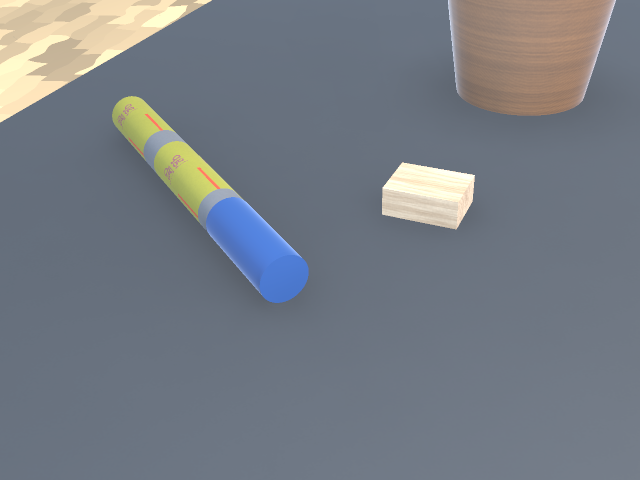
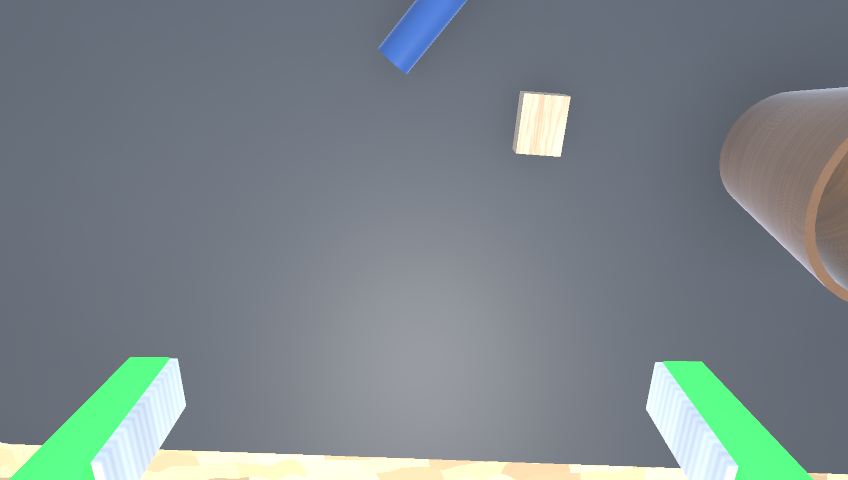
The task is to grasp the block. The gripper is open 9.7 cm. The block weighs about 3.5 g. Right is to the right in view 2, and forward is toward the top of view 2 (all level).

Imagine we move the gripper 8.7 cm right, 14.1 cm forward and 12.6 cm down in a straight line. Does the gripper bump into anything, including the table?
No
